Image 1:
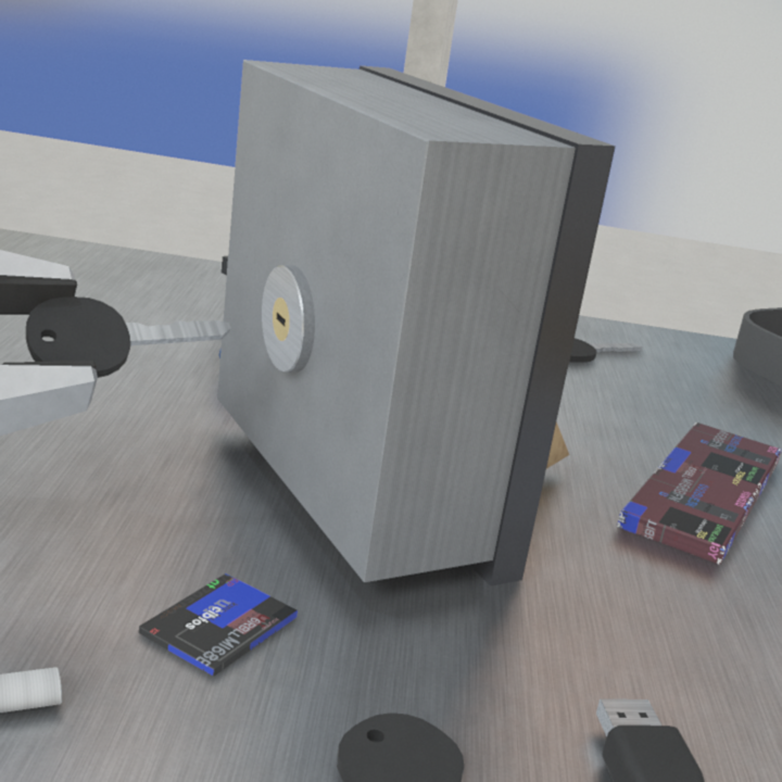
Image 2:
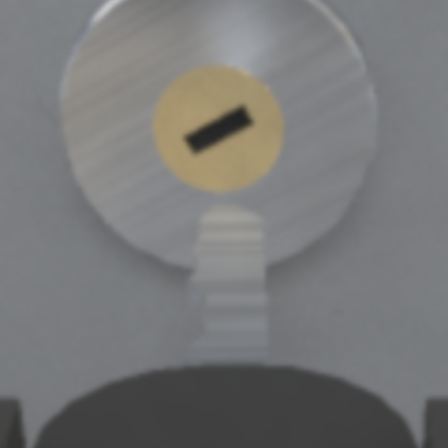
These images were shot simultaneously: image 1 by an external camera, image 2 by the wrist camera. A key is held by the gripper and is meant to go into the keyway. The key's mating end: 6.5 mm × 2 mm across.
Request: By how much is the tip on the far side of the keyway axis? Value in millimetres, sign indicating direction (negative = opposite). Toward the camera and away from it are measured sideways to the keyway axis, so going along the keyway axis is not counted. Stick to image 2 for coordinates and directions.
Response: 1.6

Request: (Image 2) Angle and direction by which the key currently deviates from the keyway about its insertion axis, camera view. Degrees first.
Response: 28° clockwise

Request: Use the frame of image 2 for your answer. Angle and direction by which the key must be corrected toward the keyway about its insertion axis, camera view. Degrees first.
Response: 28° counterclockwise

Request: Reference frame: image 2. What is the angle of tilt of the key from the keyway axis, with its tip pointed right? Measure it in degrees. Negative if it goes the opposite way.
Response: -1
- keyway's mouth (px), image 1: (280, 319)
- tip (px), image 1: (228, 327)
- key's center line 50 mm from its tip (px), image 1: (44, 339)
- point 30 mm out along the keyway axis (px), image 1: (178, 323)
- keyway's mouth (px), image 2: (218, 130)
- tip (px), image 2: (225, 215)
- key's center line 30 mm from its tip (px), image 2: (225, 393)
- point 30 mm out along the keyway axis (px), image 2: (209, 273)
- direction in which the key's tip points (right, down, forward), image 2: [-0.04, -0.62, 0.79]
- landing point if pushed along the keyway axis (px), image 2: (228, 147)
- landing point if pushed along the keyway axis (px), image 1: (280, 325)
